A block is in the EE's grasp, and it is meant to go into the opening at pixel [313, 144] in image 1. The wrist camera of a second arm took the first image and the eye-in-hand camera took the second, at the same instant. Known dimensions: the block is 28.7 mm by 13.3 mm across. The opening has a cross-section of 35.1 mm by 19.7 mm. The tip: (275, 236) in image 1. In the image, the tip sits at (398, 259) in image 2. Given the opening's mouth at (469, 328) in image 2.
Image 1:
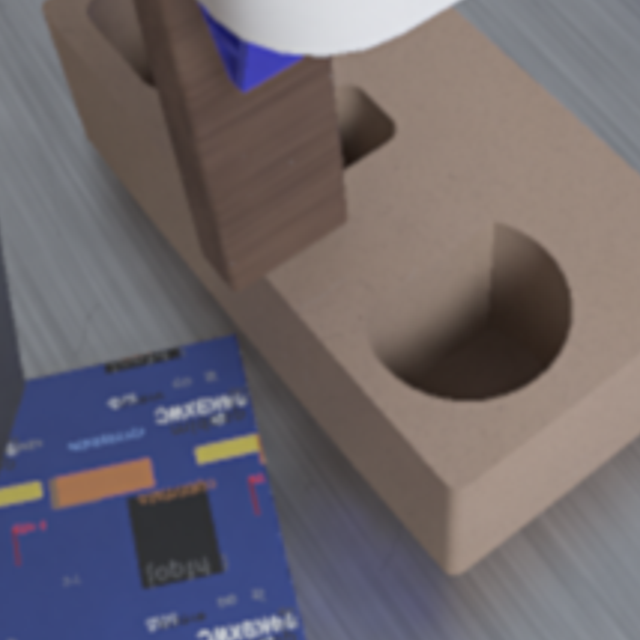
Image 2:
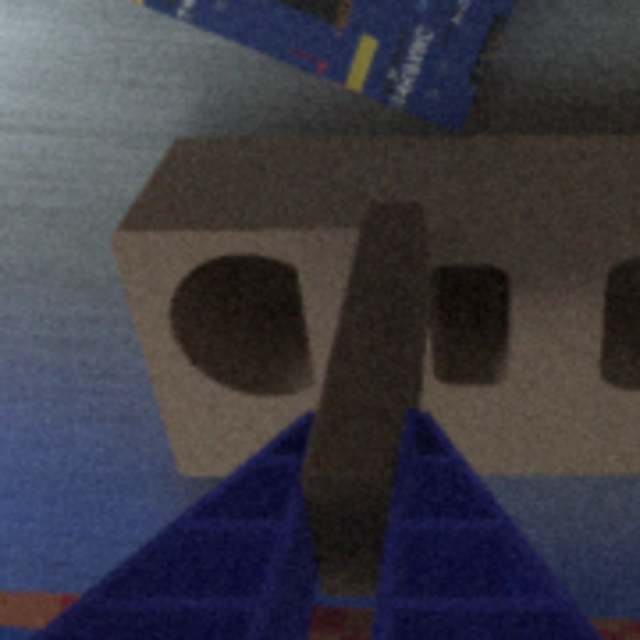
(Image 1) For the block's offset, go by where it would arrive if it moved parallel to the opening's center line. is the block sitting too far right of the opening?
no
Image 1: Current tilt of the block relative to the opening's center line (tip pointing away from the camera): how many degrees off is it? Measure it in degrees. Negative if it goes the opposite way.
0
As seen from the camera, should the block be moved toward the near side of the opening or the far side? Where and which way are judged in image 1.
far
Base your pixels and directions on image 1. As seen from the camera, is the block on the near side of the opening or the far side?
near
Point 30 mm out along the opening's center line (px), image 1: (301, 54)
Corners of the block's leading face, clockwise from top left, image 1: (202, 251), (312, 182), (348, 220), (235, 293)
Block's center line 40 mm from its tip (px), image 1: (252, 115)
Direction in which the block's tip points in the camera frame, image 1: [0.06, 0.58, 0.81]
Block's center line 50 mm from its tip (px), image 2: (376, 397)
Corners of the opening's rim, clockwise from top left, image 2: (425, 265), (510, 265), (510, 385), (432, 385)
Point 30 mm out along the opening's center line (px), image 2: (466, 406)
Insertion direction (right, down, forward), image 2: [0.00, -0.62, 0.78]
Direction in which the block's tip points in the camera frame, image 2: [0.00, -0.62, 0.78]
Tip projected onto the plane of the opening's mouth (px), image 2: (399, 254)
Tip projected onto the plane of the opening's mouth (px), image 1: (276, 242)
